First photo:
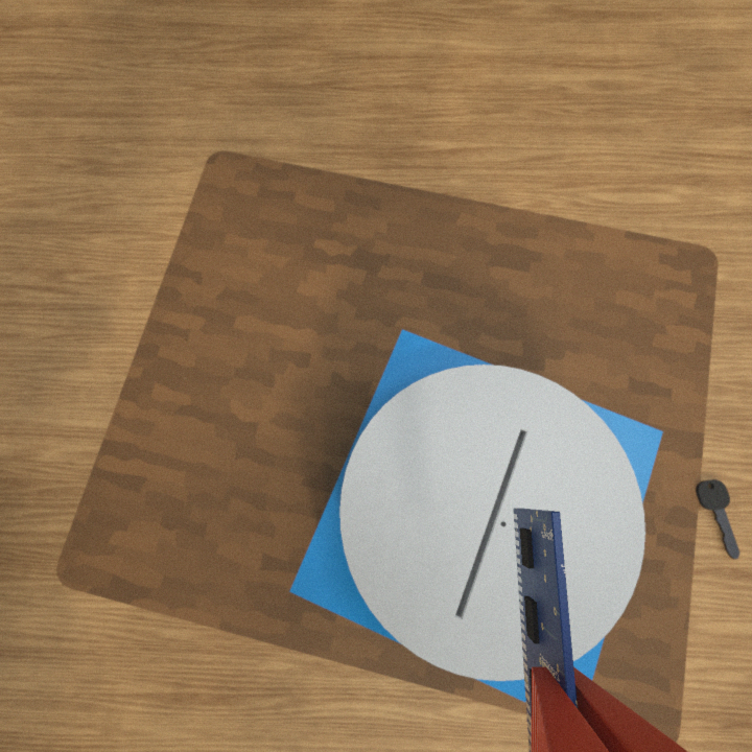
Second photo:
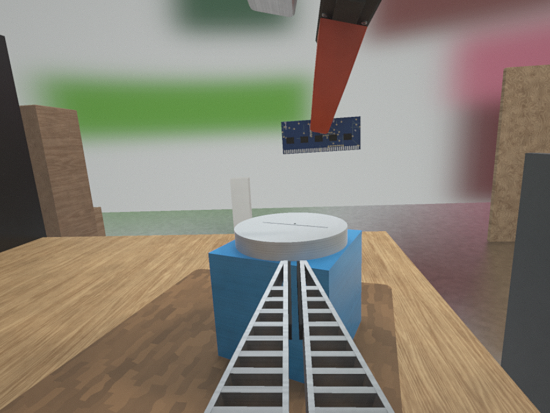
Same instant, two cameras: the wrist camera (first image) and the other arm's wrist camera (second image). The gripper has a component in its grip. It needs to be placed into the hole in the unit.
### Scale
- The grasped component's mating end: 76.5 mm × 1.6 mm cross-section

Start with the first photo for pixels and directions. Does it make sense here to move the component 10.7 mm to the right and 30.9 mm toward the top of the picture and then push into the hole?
Not yet. Swing the component's tail end 2° to the right, pivoting on its leading end. Roll it 23° clockwise, as seen from its tail end. Then make that move, and guide it straight in.
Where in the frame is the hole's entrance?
(492, 519)
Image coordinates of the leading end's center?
(528, 683)
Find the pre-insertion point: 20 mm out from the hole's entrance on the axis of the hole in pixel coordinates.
(504, 523)
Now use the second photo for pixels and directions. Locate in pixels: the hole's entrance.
(293, 224)
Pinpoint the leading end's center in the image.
(321, 151)
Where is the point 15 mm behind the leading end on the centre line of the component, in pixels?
(320, 136)
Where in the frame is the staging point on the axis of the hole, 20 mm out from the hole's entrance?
(292, 206)
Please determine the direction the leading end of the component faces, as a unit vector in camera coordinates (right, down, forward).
[0.07, 0.97, 0.25]
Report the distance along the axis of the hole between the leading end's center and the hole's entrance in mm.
76.8 mm
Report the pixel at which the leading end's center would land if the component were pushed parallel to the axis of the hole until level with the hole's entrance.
(322, 226)
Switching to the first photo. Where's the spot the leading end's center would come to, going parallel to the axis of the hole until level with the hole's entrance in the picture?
(469, 603)
